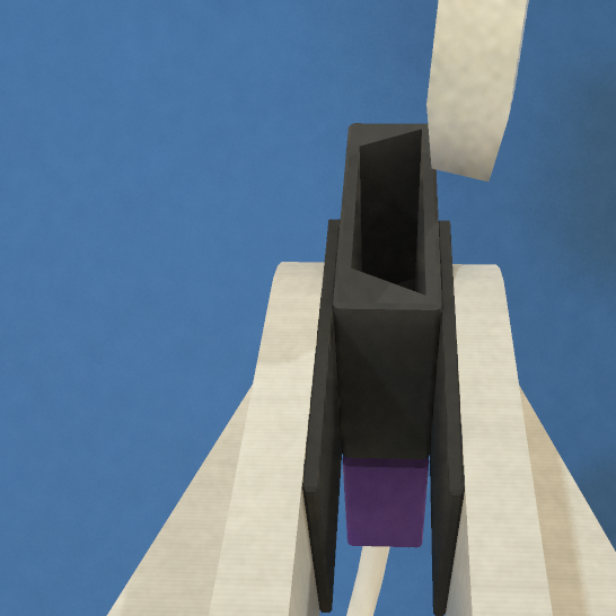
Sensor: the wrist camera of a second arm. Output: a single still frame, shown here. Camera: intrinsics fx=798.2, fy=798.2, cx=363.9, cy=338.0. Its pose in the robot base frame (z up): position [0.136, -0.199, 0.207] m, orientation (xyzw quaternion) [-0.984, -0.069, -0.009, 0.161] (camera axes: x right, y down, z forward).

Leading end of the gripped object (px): [467, 157]
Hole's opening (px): [389, 202]
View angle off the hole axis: 52°
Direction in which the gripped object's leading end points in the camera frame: [-0.09, 0.91, 0.40]

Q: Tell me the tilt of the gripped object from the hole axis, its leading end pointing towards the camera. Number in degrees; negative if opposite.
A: 24

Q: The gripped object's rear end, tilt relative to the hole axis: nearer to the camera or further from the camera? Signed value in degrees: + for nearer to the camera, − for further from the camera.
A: -24

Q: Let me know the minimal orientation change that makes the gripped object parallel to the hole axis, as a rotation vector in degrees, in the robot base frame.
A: [24, -2, 4]

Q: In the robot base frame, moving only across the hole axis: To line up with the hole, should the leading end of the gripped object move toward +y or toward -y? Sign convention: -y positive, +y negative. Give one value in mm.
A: -1

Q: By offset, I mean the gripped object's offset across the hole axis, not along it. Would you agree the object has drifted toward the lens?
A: Yes

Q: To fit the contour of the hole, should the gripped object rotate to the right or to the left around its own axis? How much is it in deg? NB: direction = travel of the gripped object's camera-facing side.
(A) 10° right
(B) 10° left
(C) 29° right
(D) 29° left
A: A

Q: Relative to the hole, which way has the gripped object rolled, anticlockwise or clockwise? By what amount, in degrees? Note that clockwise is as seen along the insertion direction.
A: 10° clockwise

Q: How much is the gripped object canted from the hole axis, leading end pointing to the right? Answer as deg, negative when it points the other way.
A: -4
